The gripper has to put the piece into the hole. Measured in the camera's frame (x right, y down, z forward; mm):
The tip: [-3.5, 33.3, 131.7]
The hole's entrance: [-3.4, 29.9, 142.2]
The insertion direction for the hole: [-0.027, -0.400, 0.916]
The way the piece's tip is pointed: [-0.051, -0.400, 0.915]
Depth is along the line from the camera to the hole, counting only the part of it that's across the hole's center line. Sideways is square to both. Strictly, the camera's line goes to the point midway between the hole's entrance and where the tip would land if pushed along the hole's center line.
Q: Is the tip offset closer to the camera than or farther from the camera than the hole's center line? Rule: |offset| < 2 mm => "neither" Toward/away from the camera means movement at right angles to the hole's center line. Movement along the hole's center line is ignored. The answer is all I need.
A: neither
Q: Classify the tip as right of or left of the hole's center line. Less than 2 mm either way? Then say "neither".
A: neither
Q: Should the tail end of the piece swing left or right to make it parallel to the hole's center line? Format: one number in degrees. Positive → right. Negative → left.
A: -1
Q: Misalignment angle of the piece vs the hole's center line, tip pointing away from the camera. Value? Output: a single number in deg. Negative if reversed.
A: 0
